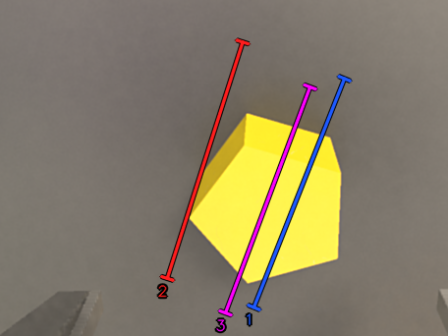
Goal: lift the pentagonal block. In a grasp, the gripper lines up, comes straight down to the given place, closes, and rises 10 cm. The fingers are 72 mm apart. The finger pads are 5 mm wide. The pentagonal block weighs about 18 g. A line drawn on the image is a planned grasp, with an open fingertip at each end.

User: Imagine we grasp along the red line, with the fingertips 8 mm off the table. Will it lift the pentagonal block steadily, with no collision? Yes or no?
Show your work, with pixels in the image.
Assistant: Open fingertips: [167, 278] and [242, 42]
Way in: clear.
The fingers overlap it by 13 mm from their tips.
They only catch its edge, so the first finger pushes it aside.
Answer: No
